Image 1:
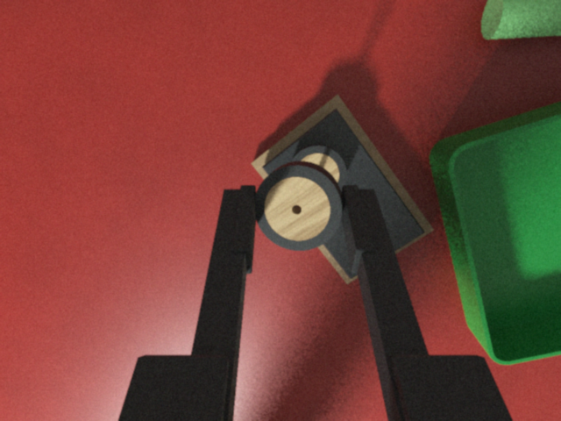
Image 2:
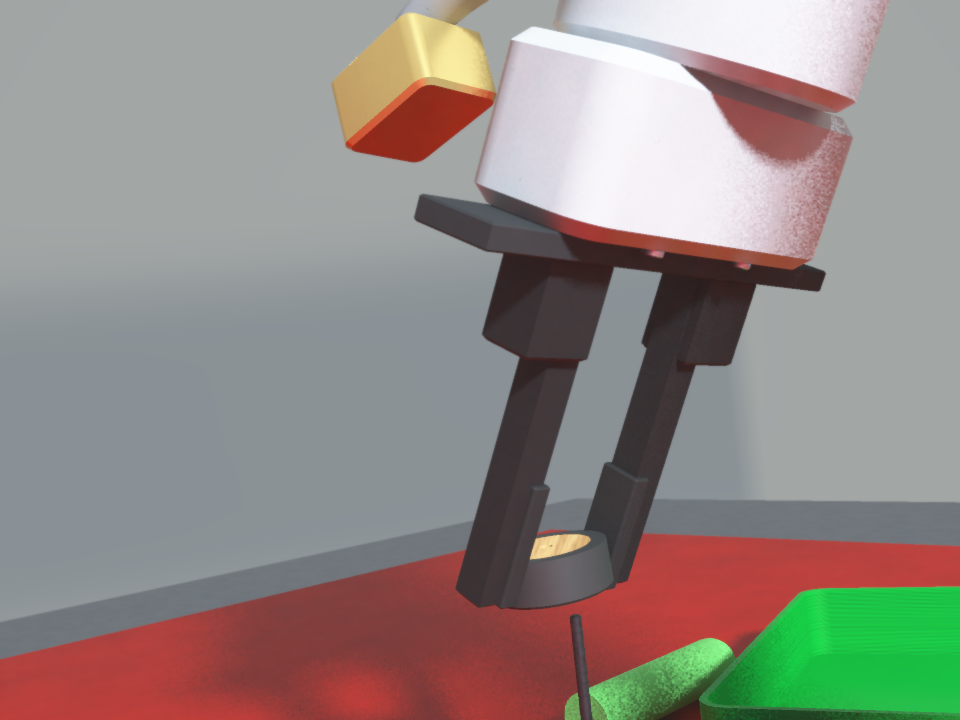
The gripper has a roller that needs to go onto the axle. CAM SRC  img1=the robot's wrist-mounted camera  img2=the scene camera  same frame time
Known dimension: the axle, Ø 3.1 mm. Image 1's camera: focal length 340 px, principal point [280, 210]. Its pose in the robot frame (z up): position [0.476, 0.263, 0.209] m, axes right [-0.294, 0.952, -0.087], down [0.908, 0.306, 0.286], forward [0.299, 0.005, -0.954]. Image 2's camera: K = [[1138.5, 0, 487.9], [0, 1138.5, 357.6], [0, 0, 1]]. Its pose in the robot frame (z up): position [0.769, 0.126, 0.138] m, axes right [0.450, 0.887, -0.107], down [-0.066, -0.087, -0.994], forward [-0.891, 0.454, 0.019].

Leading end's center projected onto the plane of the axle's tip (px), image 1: [301, 196]
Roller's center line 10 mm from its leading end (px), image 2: [546, 553]
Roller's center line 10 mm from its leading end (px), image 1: [297, 208]
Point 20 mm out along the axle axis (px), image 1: [320, 211]
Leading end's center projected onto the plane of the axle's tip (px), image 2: [557, 620]
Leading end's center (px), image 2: [553, 591]
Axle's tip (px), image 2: [575, 614]
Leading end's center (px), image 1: [301, 201]
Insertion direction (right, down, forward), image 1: [0.09, -0.29, 0.95]
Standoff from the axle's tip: 8 mm
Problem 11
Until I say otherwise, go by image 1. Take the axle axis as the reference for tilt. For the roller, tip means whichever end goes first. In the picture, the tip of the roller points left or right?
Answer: right
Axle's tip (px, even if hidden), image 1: [318, 197]
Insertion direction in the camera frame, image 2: [0.11, 0.99, -0.02]
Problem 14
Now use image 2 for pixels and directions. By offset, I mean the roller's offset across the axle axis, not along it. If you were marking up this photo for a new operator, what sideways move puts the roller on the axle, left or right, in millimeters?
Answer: Right, 5 mm
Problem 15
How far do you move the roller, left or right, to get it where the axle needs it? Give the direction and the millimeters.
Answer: 5 mm right
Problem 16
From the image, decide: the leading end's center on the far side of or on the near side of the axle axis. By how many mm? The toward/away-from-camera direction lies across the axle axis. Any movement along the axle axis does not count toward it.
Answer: 5 mm to the near side
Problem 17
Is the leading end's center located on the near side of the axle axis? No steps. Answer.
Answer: Yes
